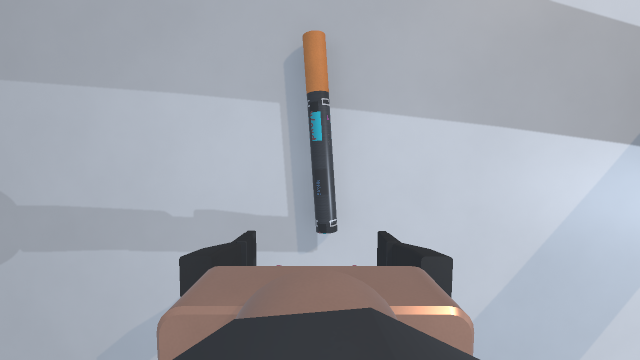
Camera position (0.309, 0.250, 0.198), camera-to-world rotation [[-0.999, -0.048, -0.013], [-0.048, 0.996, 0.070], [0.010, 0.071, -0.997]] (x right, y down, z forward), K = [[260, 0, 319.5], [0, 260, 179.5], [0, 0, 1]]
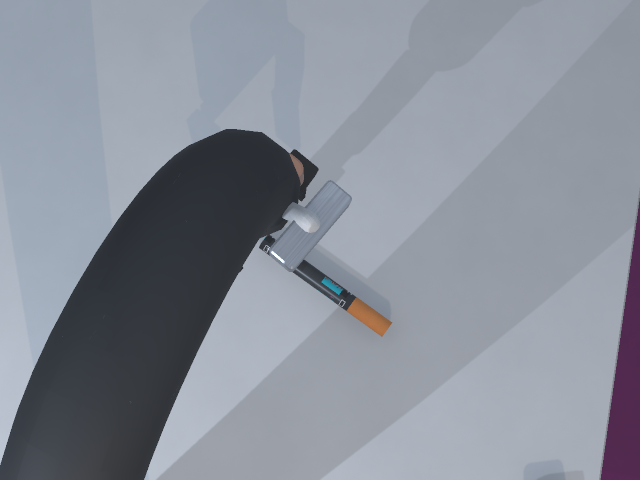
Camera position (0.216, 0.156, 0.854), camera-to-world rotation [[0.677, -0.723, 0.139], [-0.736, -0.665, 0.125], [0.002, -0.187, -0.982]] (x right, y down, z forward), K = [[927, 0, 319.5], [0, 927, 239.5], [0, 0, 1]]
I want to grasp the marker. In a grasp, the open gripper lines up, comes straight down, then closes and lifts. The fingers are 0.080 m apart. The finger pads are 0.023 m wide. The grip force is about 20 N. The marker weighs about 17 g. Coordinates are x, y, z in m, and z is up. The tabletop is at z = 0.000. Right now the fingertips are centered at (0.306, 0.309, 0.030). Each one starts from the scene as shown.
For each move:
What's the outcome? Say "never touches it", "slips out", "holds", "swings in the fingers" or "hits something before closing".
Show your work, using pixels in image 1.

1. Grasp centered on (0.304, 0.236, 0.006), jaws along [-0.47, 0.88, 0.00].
Open fingertips: (301, 91) and (347, 190)
Their height above the table: 0.006 m
Way in: a finger hits the marker at (315, 79).
Answer: hits something before closing

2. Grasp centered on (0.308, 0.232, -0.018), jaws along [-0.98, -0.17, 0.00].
Open fingertips: (271, 145) and (367, 133)
Their height above the table: -0.018 m
Way in: a finger hits the table at (257, 129).
Answer: hits something before closing

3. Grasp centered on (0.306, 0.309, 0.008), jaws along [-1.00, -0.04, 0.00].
Open fingertips: (263, 239) and (370, 240)
Their height above the table: 0.008 m
Way in: clear.
The fingers overlap it by 0.009 m from their tips.
Width at the pads: 0.015 m
Once gripped, the pads press on it head-on.
Weight: about 17 g
Center of mass: (320, 135), 0.069 m horizontally from the middle of where it's gripped
The pads can hold that.
Answer: holds

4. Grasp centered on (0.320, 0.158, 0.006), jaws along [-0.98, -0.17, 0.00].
Open fingertips: (251, 39) and (362, 24)
Their height above the table: 0.006 m
Way in: clear.
The fingers overlap it by 0.010 m from their tips.
Width at the pads: 0.016 m
Once gripped, the pads press on it head-on.
Weight: about 17 g
Center of mass: (320, 135), 0.068 m horizontally from the middle of where it's gripped
The pads can hold that.
Answer: holds

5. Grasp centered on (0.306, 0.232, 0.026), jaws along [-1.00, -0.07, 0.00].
Open fingertips: (262, 135) and (384, 132)
Their height above the table: 0.026 m
Way in: clear.
Between the pads: nothing. They close 0.010 m short of it.
Answer: never touches it

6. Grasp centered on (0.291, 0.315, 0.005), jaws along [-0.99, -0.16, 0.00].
Open fingertips: (284, 254) and (388, 242)
Their height above the table: 0.005 m
Way in: clear.
Between the pads: nothing. They close 0.004 m to the side of it.
Answer: never touches it

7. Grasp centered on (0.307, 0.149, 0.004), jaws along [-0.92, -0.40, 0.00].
Open fingertips: (274, 40) and (378, 0)
Their height above the table: 0.004 m
Way in: clear.
The fingers overlap it by 0.012 m from their tips.
They meet a corner or a slope.
That's too steep for friction to hold.
Answer: slips out

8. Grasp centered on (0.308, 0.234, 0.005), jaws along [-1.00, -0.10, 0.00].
Open fingertips: (265, 141) and (373, 136)
Their height above the table: 0.005 m
Way in: clear.
The fingers overlap it by 0.011 m from their tips.
Width at the pads: 0.015 m
Once gripped, the pads press on it head-on.
Weight: about 17 g
Center of mass: (320, 135), 0.002 m horizontally from the middle of where it's gripped
The pads can hold that.
Answer: holds
